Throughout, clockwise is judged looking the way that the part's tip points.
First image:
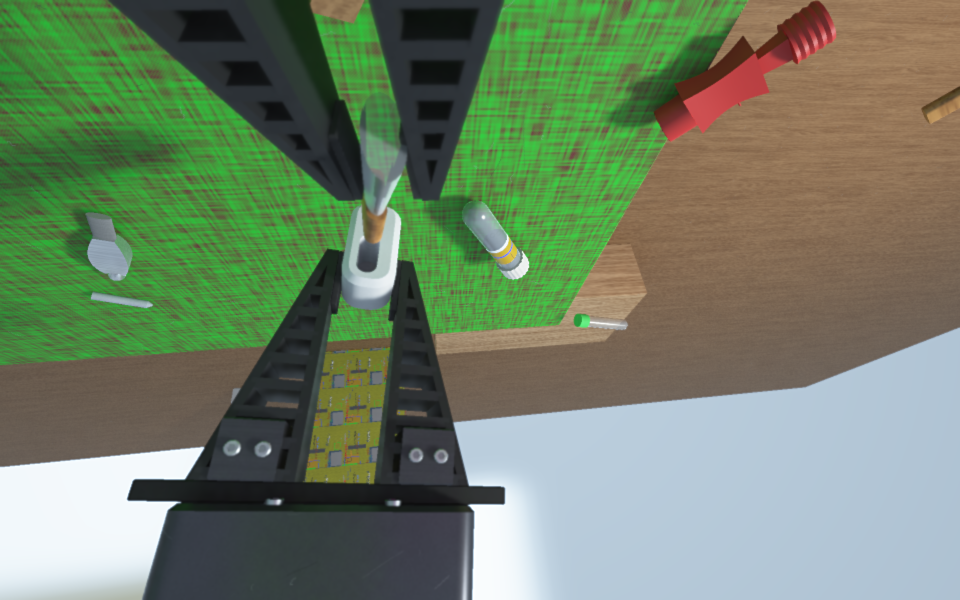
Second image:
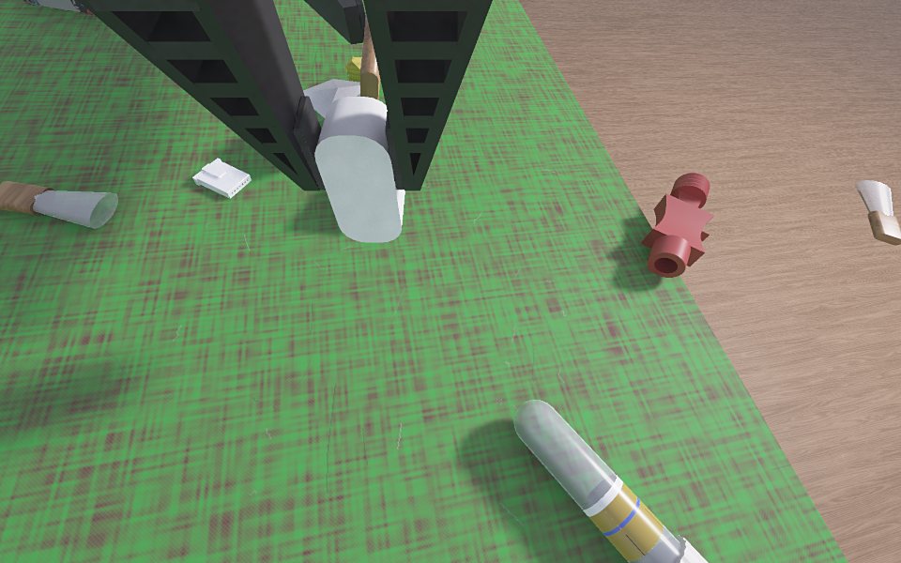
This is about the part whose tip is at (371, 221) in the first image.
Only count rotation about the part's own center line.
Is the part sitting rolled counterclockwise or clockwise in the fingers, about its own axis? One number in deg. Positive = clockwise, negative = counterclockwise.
-7

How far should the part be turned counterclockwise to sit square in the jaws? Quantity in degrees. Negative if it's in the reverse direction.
-7

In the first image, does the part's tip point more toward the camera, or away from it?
away
